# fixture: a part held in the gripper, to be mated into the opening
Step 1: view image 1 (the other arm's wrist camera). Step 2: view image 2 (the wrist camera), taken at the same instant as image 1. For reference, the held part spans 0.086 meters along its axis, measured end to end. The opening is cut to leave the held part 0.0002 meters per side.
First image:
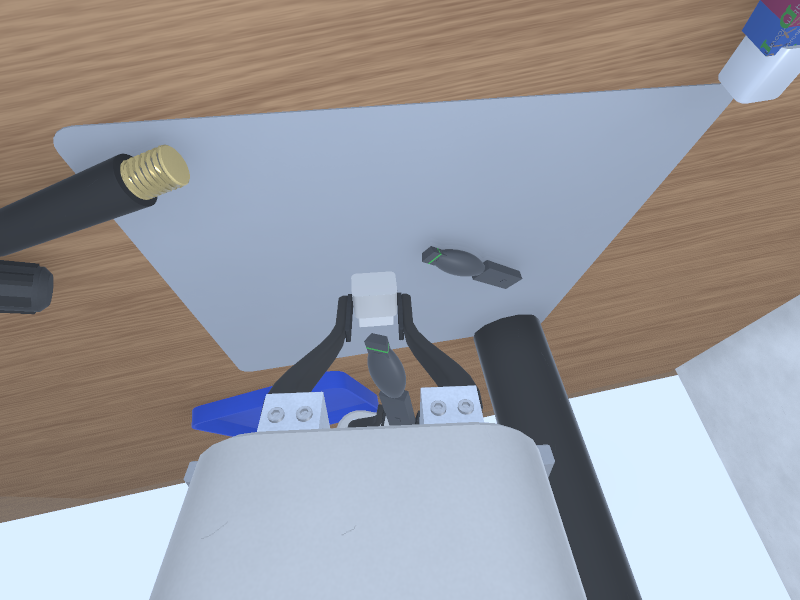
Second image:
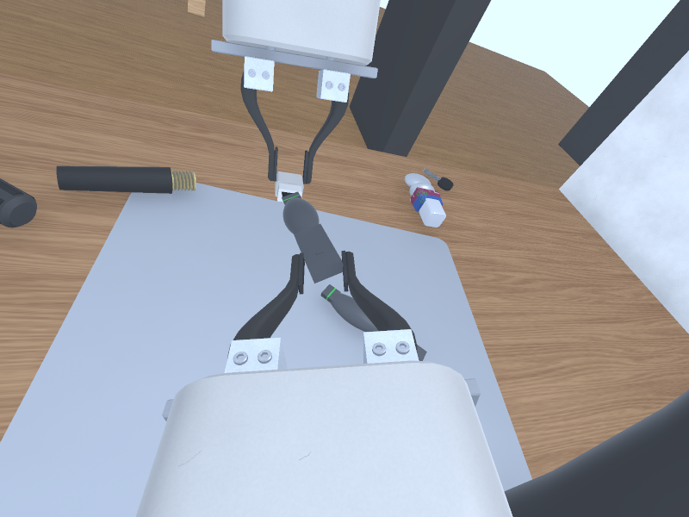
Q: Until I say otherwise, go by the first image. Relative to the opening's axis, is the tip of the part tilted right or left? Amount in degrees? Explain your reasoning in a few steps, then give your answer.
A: Tip at (376, 338)
50 mm back along its center line: (393, 393)
If it were straight, that would be at (379, 387)
The difference has a component of 13.7 px right
At about 1.79 px/mm, that's 13.7 / 1.79 = 7.7 mm
Its back end leans asin(7.7 / 50) = 9° that way, so its tip points left
Answer: left, 9°

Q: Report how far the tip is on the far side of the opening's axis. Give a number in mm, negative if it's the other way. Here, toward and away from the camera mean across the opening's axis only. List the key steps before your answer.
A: The first image: tip at (376, 338), opening at (375, 317)
The second image: tip at (291, 197), opening at (289, 196)
Let g be the gap along the axis, d the offset away from the first image's camera, and s the offset to the right in the first image
s ≈ 0.0 mm
In the first image it looks 10.0 mm out along the axis: 0.59 g - 0.81 d = 10.0
In the second image it looks 0.9 mm out along the axis: 0.47 g + 0.87 d + 0.15 s = 0.9
Solving: g = 10.5 mm, d = -4.7 mm
Answer: -4.7

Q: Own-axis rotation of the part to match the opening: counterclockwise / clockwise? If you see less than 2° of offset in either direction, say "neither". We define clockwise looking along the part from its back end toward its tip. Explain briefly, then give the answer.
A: Across its tip, its midline runs from (367, 336) to (386, 340)
Matched to the opening, that would run from (366, 340) to (387, 336)
So it's rolled about 26° counterclockwise
Answer: clockwise

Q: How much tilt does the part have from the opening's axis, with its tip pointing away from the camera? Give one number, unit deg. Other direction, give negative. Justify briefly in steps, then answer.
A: Tip at (376, 338)
50 mm back along its center line: (393, 393)
If it were straight, that would be at (379, 387)
The difference has a component of 8.3 px closer to the camera
At about 1.64 px/mm, that's 8.3 / 1.64 = 5.1 mm
Its back end leans asin(5.1 / 50) = 6° that way, so its tip points farther from the camera
Answer: 6

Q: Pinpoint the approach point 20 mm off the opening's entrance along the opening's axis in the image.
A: (377, 341)

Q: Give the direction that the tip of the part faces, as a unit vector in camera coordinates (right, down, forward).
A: [-0.14, -0.68, -0.72]

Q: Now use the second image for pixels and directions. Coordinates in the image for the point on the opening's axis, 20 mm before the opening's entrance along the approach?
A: (290, 211)

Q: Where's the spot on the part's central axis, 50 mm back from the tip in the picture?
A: (309, 234)

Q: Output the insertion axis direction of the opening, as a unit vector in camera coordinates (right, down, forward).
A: [-0.16, -0.60, 0.78]

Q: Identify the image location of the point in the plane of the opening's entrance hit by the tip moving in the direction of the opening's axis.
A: (290, 190)

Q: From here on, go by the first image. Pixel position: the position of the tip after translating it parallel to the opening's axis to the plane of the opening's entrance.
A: (376, 325)

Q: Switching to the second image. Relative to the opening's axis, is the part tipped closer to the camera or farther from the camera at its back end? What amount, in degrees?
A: closer, 4°

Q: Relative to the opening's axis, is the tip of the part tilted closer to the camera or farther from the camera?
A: farther
